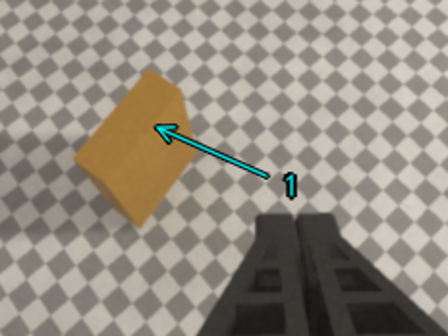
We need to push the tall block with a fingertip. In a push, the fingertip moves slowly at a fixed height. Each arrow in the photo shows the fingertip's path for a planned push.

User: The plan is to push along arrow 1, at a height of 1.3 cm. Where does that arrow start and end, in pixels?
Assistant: From (266, 176) to (157, 127)

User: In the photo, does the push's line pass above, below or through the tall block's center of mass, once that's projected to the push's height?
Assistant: Above it

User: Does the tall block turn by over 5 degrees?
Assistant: Yes
